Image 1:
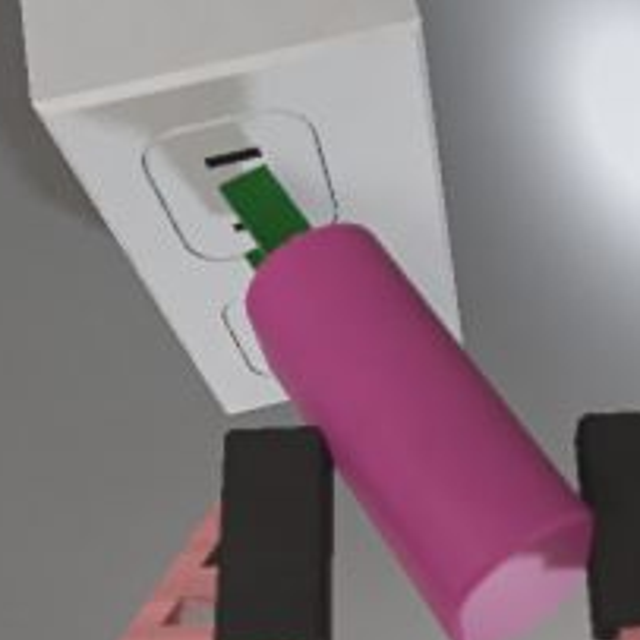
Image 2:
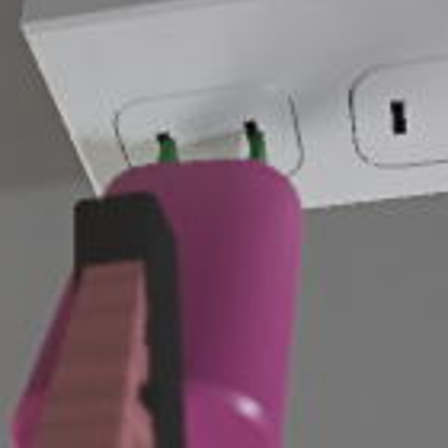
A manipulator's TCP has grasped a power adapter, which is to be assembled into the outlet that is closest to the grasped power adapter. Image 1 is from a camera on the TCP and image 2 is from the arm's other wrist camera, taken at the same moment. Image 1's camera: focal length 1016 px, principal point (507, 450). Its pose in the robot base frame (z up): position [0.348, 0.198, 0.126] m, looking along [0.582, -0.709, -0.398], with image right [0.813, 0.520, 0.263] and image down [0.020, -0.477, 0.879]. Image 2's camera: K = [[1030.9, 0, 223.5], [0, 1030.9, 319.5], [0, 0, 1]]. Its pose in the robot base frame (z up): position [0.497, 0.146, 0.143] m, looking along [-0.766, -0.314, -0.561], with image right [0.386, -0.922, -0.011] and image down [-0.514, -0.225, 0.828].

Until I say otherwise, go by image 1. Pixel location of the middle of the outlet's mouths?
(246, 191)
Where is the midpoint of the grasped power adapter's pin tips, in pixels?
(253, 212)
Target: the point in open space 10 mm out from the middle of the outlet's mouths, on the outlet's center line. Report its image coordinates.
(260, 255)
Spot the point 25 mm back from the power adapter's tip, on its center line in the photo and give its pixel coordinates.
(353, 350)
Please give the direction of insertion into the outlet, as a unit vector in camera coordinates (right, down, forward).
[-0.26, -0.88, 0.40]
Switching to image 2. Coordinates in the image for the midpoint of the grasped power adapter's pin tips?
(217, 153)
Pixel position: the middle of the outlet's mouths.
(210, 143)
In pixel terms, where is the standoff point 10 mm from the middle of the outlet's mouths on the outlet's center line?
(208, 195)
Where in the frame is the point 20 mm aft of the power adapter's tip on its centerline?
(198, 229)
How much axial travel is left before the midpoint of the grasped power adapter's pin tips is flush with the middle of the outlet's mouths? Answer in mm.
2 mm
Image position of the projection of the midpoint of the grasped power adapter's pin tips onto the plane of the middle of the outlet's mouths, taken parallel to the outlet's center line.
(217, 141)
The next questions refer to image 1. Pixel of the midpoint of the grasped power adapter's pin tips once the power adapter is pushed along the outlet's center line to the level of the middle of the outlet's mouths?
(250, 196)
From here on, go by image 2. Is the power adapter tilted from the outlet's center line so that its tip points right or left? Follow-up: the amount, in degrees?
6.3° right
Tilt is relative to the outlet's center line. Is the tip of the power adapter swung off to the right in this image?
Yes.
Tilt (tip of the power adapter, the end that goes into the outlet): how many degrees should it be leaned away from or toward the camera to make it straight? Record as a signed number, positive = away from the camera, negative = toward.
-17.9°
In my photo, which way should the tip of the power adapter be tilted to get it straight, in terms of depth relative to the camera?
Toward the camera
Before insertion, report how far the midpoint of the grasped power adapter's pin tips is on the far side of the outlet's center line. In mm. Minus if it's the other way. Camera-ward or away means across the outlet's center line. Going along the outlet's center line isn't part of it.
0
